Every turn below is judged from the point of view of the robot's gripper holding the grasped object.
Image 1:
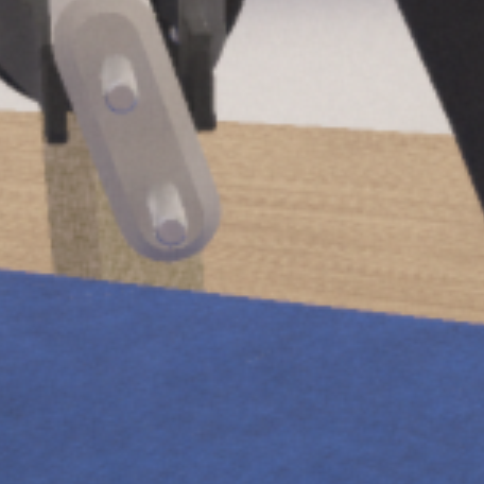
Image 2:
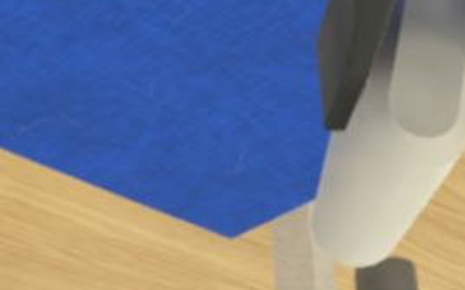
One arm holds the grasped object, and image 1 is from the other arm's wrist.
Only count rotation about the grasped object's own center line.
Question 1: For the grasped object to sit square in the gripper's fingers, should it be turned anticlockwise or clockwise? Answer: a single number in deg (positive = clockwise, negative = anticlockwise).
-16
